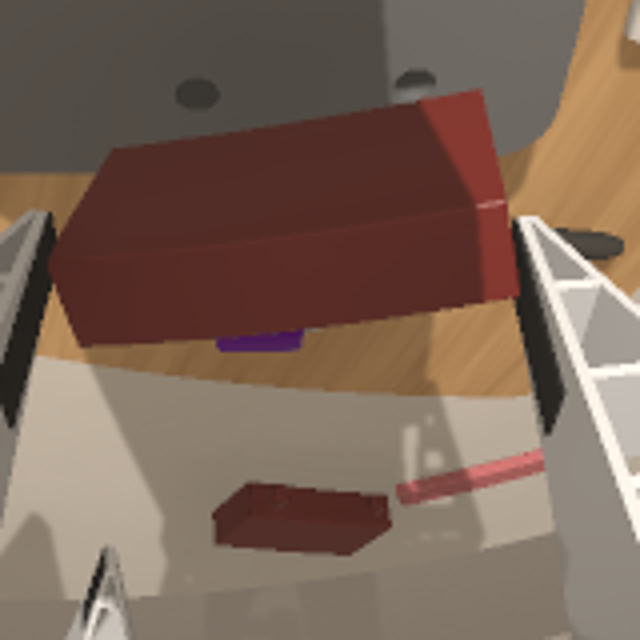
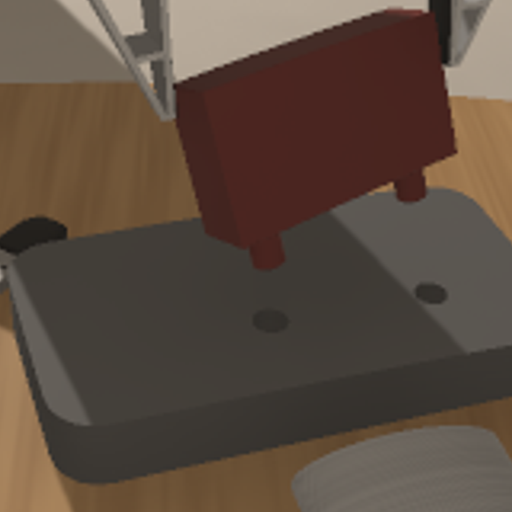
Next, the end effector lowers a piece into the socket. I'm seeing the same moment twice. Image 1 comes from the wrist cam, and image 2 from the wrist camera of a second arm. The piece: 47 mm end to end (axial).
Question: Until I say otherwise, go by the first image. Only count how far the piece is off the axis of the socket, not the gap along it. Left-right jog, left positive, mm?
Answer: -1.6 mm

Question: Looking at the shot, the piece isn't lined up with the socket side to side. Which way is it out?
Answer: Left

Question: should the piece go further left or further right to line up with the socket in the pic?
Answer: further right

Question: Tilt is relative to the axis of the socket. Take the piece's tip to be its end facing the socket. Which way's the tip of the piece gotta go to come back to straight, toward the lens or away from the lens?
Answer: Toward

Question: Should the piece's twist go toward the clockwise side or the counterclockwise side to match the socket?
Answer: clockwise

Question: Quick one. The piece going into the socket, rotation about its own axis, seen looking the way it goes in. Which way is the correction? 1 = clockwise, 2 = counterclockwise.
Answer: 1

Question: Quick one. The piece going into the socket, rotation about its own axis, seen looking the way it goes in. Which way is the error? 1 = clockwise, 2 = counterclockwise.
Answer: 2

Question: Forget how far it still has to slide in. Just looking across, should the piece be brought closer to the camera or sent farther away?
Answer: farther away

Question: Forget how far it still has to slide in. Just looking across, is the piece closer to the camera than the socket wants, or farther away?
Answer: closer

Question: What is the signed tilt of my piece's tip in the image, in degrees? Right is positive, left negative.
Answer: 8°

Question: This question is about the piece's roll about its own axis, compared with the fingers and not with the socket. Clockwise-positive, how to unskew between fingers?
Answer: +14°
